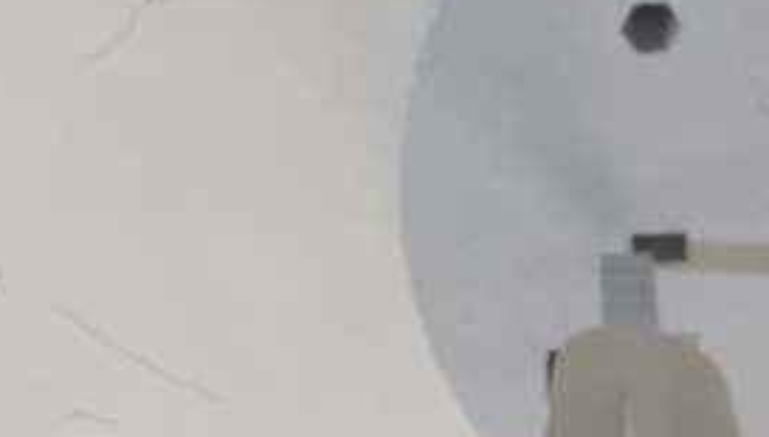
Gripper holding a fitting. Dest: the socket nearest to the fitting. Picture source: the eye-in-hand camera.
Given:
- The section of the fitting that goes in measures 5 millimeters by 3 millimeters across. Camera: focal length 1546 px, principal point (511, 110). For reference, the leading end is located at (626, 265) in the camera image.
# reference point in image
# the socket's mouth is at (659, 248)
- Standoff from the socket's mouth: 2.3 mm
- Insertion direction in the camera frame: [0.03, -0.45, 0.89]
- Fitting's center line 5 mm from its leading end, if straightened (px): (628, 295)
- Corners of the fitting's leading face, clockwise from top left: (599, 253), (652, 251), (652, 278), (600, 279)
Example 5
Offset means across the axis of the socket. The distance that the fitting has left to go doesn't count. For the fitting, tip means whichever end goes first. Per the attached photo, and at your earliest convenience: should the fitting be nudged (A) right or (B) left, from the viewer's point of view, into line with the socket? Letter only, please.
A
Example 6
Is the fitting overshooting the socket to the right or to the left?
left
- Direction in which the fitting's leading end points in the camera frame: [0.03, -0.47, 0.88]
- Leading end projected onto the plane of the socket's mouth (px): (625, 252)
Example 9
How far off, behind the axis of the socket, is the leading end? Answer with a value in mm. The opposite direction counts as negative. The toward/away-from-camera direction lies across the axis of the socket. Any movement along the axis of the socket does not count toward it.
0.2
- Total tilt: 1.4 degrees
